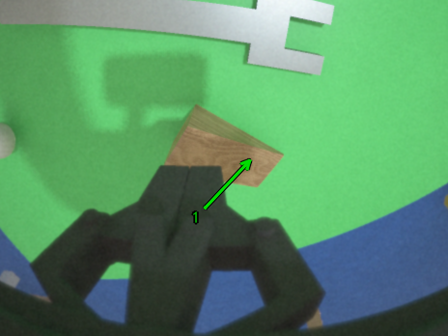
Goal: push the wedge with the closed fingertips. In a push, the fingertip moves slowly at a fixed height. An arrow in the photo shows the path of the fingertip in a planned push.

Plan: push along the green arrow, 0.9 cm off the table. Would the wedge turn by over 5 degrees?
Yes
